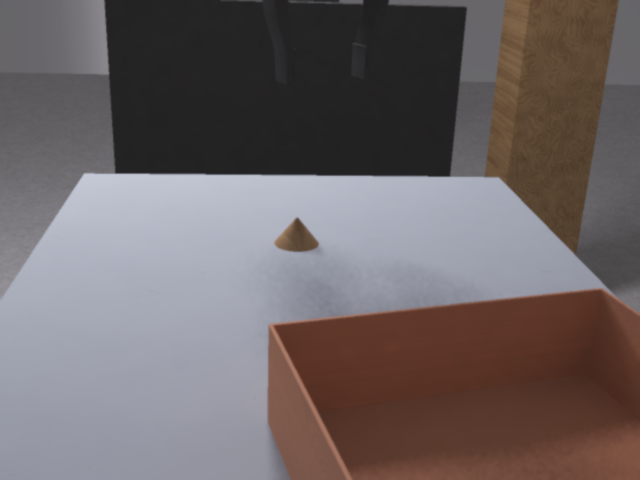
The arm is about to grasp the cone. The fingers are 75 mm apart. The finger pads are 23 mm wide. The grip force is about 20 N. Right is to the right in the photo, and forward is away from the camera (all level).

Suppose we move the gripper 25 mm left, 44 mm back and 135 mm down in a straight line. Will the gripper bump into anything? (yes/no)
no
